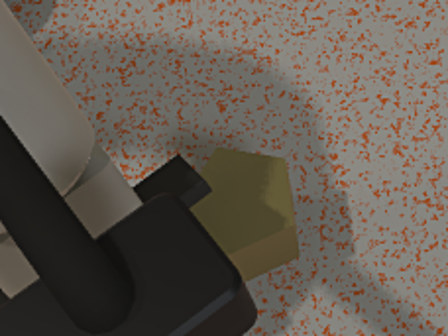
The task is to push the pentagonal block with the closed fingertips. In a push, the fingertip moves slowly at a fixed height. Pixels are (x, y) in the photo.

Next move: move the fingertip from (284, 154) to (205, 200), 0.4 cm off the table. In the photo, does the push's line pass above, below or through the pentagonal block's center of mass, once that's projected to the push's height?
Above it

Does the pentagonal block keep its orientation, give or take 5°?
No.
